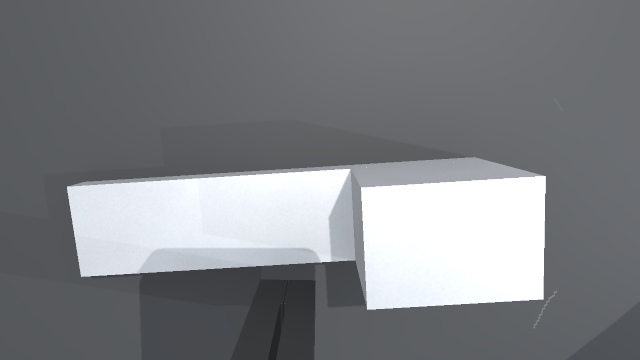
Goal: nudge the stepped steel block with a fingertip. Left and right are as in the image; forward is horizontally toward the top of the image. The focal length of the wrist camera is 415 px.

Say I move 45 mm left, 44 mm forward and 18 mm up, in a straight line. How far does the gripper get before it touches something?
All the way

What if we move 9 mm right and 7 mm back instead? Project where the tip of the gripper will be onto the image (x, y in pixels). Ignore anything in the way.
(314, 326)
